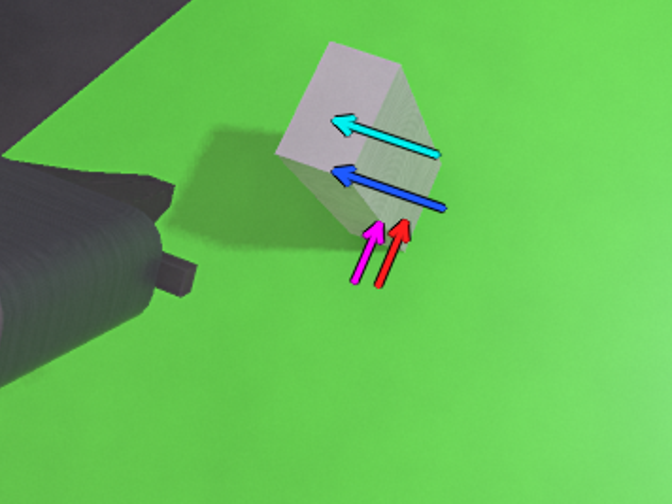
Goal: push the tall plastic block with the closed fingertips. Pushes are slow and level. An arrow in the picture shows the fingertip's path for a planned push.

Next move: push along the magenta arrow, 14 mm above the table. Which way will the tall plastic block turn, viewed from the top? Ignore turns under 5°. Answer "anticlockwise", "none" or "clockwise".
none
